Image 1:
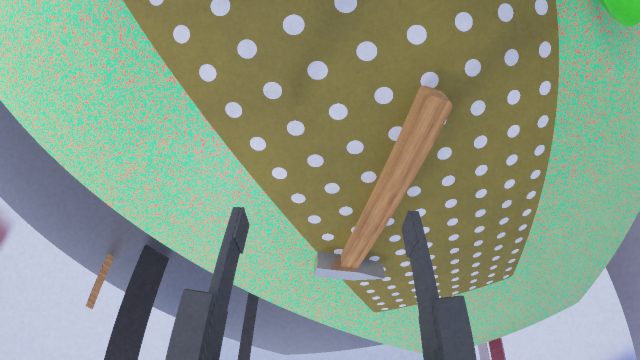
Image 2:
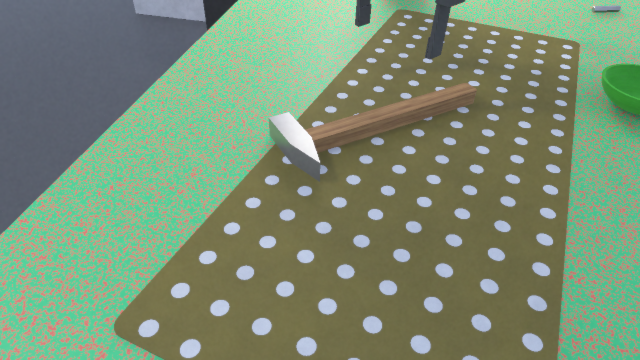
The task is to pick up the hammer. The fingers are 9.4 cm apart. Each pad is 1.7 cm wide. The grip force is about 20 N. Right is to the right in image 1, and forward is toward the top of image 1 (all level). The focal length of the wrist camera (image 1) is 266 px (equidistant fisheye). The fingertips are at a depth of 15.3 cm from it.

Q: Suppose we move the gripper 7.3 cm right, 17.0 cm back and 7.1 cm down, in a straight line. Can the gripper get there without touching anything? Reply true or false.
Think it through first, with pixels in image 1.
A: Path of the gripper's tip: (325, 218) to (382, 258)
Height above the table: 6.1 cm to -1.0 cm
After 15.4 cm, a finger hits the hammer at (327, 269).
Answer: false

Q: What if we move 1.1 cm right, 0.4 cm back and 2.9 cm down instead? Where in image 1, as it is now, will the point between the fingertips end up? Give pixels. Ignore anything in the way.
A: (343, 188)

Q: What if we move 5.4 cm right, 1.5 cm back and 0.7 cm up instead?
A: (411, 242)
